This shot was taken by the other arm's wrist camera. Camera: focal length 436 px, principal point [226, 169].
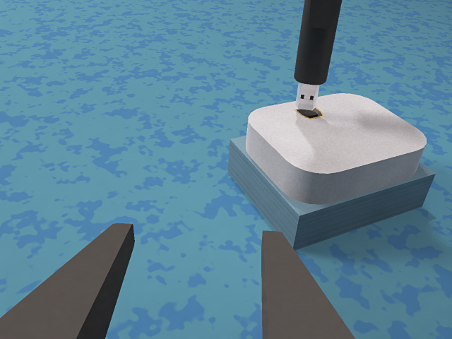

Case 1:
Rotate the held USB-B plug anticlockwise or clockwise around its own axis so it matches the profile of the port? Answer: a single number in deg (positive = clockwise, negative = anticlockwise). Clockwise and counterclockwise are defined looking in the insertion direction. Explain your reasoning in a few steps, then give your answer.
Across its lower end, its midline runs from [295, 104] to [315, 106]
Matched to the port, that would run from [297, 107] to [313, 103]
So it's rolled about 38° clockwise
=> -38
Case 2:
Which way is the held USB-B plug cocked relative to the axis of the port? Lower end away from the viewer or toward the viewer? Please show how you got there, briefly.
If it were straight, the held USB-B plug would be seen about 64° from end-on
It's seen about 60° from end-on
Its tail end leans 64 - 60 = 4° toward the viewer, so its lower end points away from the viewer
=> away
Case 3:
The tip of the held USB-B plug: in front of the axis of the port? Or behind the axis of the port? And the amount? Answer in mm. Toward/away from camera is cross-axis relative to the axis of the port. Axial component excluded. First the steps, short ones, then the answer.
Lower end at [305, 105], port at [310, 112]
Gap along the axis ≈ 3.9 mm
Pushed straight in, it lands at [303, 113]
Its miss has a component of 2.3 px toward the viewer
Scale that way ≈ 1.14 px/mm
Offset = 2.3 / 1.14 = 2.0 mm
=> in front, 2.0 mm
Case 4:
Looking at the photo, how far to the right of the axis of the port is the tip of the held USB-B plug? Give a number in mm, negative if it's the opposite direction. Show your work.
Lower end at [305, 105], port at [310, 112]
Gap along the axis ≈ 3.9 mm
Pushed straight in, it lands at [303, 113]
Its miss has a component of 6.1 px to the left
Scale that way ≈ 2.51 px/mm
Offset = 6.1 / 2.51 = 2.4 mm
=> -2.4
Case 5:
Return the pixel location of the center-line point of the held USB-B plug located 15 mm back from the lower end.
[311, 70]
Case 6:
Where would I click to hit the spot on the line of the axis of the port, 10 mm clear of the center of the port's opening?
[314, 89]
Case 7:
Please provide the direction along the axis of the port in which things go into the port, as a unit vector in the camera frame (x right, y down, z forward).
[-0.05, 0.81, 0.58]
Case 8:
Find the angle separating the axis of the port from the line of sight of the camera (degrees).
63 deg
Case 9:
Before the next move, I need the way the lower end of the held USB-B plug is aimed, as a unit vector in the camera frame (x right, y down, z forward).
[-0.03, 0.77, 0.64]
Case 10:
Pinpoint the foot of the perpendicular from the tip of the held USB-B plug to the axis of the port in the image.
[312, 104]
